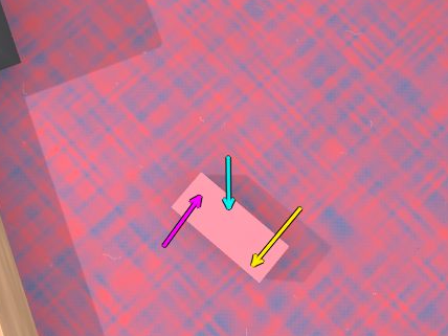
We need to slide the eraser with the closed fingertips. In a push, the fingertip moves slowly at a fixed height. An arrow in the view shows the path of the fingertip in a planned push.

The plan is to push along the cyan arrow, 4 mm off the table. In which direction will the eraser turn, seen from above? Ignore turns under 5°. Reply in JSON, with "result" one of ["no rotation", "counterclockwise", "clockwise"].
{"result": "counterclockwise"}
